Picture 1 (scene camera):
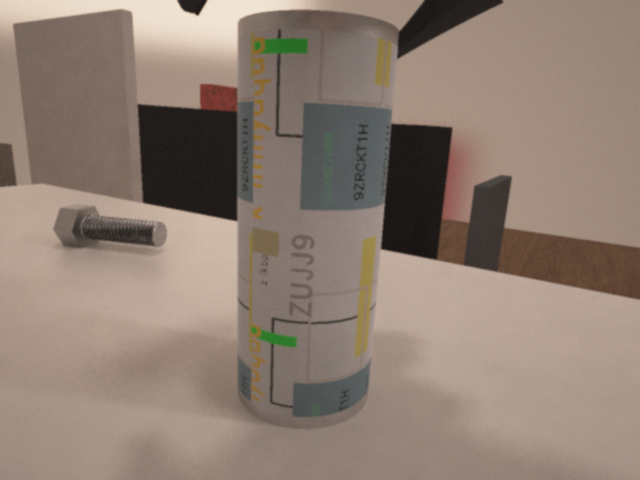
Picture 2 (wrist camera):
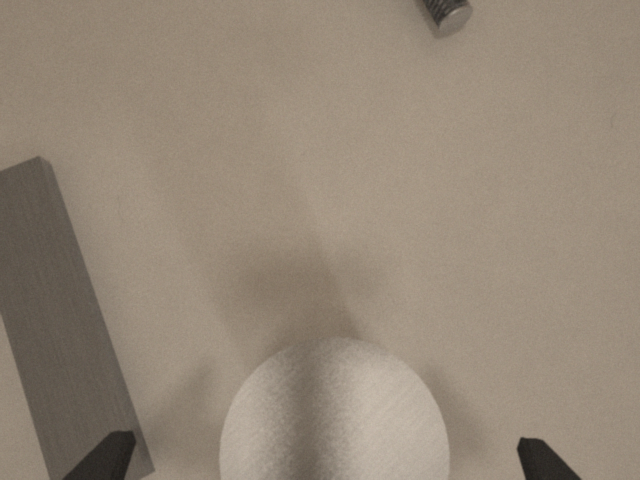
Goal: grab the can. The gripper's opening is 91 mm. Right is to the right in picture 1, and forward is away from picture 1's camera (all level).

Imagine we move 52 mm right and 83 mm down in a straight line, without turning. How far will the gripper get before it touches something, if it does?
All the way
